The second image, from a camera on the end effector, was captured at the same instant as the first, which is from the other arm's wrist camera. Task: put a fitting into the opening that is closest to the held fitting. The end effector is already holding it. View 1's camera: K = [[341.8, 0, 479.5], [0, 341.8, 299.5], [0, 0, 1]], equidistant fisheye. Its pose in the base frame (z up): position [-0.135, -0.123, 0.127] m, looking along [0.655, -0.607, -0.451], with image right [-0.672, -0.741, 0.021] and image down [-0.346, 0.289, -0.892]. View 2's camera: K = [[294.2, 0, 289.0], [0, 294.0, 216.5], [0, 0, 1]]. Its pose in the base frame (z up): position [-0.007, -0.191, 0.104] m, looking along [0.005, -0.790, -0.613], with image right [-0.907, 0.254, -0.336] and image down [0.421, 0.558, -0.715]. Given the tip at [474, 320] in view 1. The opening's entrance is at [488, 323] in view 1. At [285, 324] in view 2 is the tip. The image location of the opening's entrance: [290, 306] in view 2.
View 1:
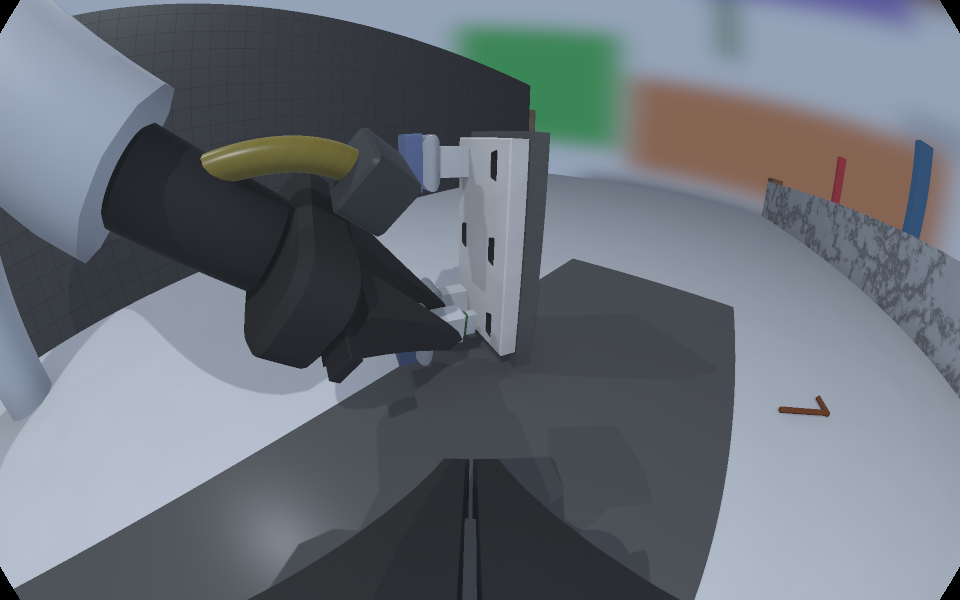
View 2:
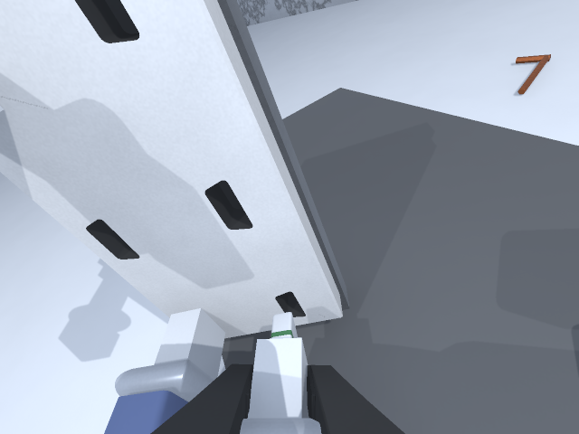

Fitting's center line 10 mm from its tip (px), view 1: [460, 323]
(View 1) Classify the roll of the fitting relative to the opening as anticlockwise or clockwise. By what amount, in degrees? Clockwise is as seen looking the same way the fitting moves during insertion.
12° clockwise
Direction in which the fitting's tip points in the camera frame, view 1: [0.91, -0.17, 0.38]
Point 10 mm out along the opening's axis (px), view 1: [475, 327]
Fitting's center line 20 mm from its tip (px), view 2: [282, 387]
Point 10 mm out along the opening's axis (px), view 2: [290, 330]
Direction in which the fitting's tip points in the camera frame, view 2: [0.03, -0.66, 0.75]
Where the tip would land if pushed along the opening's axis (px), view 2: [285, 298]
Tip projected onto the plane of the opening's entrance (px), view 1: [488, 317]
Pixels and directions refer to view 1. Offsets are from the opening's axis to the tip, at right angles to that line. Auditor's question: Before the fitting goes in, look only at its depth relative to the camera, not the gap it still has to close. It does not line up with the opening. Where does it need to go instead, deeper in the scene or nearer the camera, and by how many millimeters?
Deeper in the scene, 3.2 mm
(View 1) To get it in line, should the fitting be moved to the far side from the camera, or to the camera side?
To the far side from the camera, 3.2 mm.
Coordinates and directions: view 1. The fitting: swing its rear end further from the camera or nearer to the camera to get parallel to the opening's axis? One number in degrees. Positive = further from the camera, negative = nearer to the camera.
-1
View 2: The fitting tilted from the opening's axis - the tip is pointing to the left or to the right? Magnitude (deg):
2° right
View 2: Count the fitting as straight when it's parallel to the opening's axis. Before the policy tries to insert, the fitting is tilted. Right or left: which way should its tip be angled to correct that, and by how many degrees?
Left, 2 degrees
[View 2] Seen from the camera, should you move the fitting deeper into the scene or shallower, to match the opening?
Deeper
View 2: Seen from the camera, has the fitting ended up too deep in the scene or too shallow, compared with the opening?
Too shallow
